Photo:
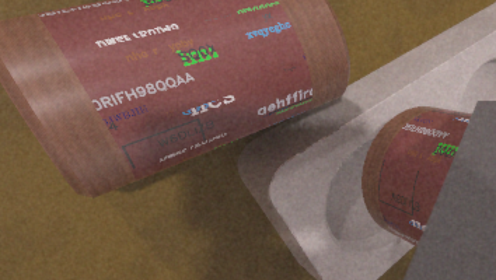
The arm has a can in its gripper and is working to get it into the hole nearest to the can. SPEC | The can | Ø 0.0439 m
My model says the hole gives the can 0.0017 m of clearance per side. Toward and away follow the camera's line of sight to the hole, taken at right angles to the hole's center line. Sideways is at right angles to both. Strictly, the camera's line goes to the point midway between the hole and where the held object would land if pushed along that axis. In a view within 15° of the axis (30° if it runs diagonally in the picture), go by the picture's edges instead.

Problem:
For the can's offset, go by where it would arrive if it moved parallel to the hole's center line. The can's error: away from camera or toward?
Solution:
Toward the camera.
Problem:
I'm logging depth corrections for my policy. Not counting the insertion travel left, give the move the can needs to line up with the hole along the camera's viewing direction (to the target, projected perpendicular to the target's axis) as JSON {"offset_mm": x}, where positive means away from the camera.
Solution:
{"offset_mm": 15.7}
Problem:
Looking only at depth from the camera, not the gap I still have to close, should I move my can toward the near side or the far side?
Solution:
Toward the far side.
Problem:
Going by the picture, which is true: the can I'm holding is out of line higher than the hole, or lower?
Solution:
higher
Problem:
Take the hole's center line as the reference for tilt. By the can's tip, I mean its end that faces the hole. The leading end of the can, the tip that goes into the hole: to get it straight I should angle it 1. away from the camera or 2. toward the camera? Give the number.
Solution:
2
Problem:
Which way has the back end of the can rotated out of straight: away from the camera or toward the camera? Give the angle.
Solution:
Toward the camera, 3°
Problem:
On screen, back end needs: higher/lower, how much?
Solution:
Lower, 4°
